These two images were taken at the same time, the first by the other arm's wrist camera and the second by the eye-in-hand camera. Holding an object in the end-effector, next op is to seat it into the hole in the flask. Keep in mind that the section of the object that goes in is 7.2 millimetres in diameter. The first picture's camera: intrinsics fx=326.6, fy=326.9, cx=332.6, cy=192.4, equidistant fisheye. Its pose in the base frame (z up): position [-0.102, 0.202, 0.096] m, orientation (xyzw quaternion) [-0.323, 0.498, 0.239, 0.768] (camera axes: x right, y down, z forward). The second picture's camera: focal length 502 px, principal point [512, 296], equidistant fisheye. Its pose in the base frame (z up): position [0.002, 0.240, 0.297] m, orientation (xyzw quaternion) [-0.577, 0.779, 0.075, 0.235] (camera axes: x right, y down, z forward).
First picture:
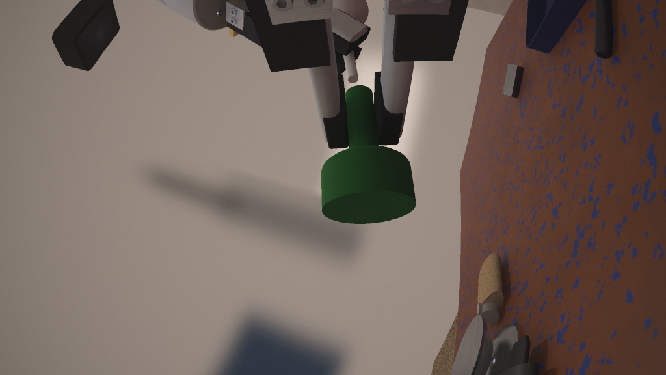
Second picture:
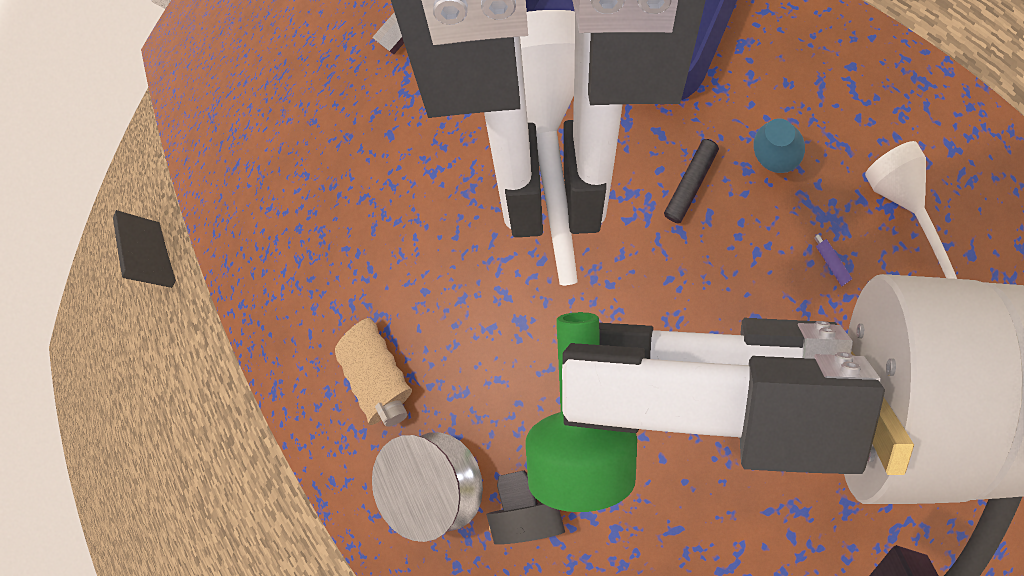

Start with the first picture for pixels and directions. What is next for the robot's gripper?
Swing the object's rear end 3.1° to the right and 4.4° toward the viewer, pivoting on its tip. Shift the object 2.3 mm to the right and 1.7 mm toward the viewer. Then guide it straight in.
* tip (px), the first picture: [353, 79]
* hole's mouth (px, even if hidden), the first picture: [358, 93]
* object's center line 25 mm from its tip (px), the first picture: [348, 51]
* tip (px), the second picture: [568, 282]
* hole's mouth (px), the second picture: [577, 317]
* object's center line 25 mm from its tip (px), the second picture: [556, 204]
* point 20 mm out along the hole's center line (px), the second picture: [574, 256]
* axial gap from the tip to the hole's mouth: 12.0 mm
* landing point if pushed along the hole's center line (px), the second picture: [570, 319]
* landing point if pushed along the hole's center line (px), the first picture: [354, 96]
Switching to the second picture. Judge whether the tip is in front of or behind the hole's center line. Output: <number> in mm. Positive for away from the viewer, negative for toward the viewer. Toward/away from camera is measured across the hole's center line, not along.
-1.6
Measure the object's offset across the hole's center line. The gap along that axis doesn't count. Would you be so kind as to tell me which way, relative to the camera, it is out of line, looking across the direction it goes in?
Toward the camera
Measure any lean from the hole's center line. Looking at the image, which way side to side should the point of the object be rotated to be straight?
Left
